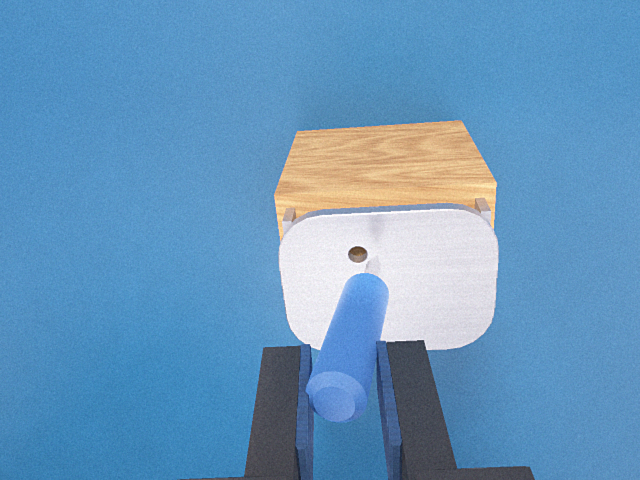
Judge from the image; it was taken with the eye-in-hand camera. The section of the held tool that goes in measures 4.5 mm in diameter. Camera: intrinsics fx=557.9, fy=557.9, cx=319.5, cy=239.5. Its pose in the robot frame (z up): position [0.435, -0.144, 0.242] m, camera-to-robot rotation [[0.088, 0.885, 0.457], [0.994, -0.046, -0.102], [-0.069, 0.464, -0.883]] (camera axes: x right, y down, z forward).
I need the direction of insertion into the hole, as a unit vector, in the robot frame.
[0.00, 0.00, -1.00]

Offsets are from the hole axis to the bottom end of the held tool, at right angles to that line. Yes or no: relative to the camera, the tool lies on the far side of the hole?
No

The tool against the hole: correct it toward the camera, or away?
away

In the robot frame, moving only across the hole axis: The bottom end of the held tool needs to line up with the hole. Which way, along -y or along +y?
-y

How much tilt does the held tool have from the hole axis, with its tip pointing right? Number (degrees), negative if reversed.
+8

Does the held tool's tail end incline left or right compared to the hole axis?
Left

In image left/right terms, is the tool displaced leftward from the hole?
No

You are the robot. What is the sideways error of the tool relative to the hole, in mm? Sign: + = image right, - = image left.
+5.7 mm

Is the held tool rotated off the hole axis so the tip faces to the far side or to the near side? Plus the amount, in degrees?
Far side, 5°

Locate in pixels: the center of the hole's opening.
(357, 255)

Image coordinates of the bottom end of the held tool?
(376, 256)

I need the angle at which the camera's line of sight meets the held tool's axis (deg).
26°

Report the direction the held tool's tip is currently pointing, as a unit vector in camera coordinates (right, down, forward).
[0.21, -0.39, 0.90]

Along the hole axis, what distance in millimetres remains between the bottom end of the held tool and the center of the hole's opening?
3.5 mm

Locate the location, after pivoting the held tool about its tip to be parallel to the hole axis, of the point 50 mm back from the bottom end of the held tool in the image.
(381, 367)

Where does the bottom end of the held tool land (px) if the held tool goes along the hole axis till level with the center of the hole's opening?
(376, 251)

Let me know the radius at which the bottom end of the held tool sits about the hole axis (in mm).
5.9 mm
